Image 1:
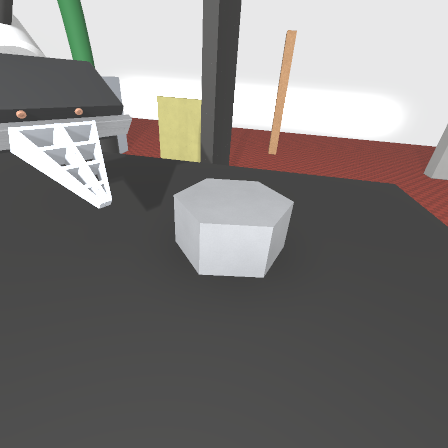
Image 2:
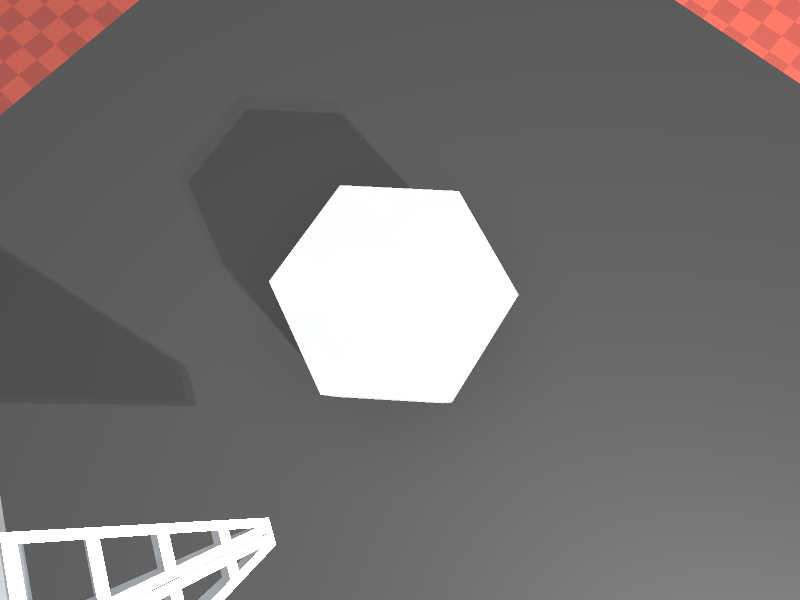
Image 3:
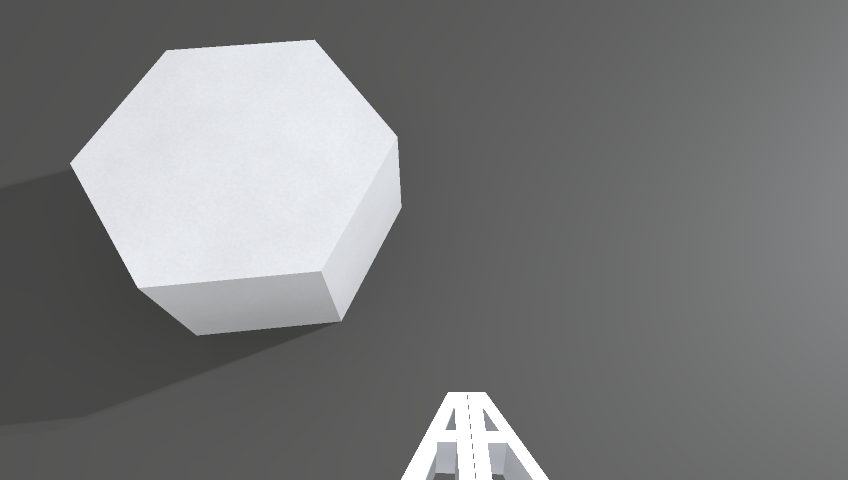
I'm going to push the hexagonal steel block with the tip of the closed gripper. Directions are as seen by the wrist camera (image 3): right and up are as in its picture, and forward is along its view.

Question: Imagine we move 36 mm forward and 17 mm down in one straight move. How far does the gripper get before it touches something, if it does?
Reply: About 32 mm

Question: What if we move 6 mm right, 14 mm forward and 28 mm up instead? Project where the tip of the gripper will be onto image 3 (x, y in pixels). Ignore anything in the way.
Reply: (488, 273)

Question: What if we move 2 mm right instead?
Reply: (474, 402)
